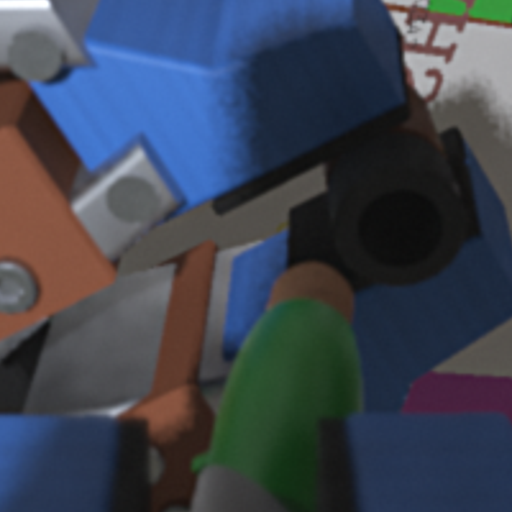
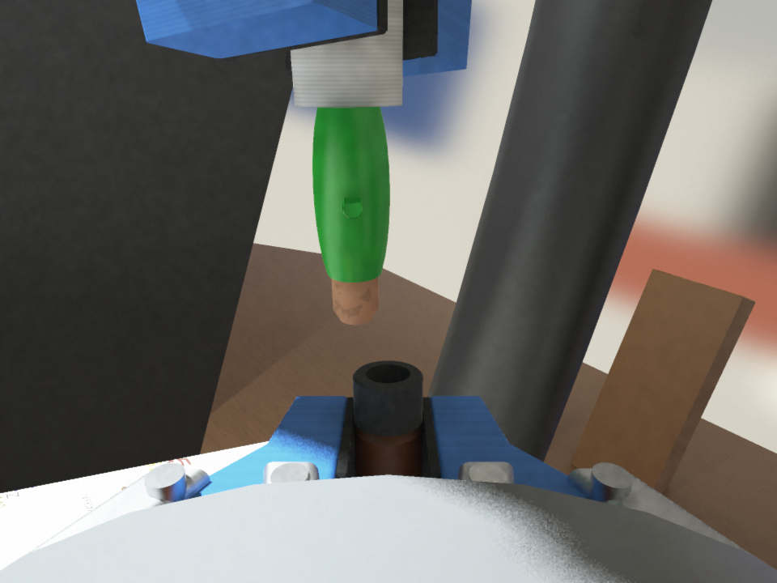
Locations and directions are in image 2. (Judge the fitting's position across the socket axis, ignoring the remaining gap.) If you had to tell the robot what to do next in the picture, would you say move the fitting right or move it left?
I'd say move it right.
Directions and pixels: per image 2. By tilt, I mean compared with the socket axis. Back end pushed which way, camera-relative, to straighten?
Away from the camera.
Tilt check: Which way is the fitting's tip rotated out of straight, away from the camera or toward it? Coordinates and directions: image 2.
The tip is rotated 11° away from the camera.
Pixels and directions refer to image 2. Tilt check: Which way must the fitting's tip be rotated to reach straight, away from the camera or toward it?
The tip must be rotated 11° toward the camera.
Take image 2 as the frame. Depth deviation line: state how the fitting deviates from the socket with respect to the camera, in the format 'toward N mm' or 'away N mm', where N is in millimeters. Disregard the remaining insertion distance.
toward 6.2 mm
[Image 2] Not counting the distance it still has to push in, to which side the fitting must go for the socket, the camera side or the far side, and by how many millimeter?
To the far side, 6.2 mm.
